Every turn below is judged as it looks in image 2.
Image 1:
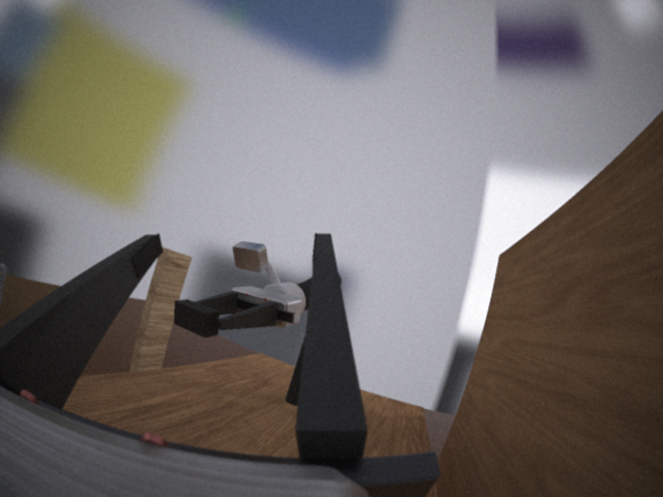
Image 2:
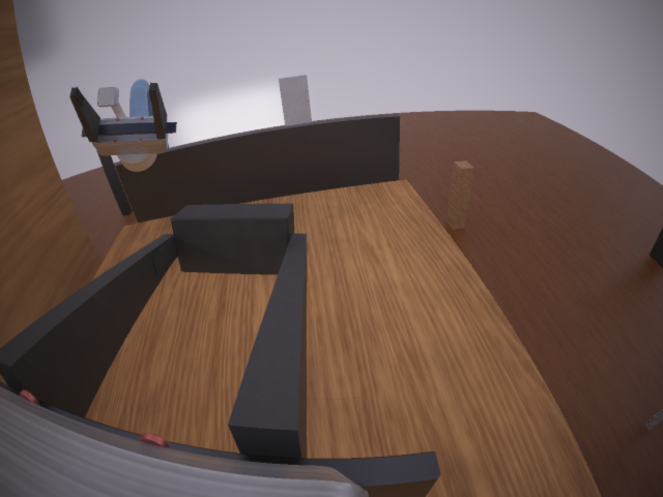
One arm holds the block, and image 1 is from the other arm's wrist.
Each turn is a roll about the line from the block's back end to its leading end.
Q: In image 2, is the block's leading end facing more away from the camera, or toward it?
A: away
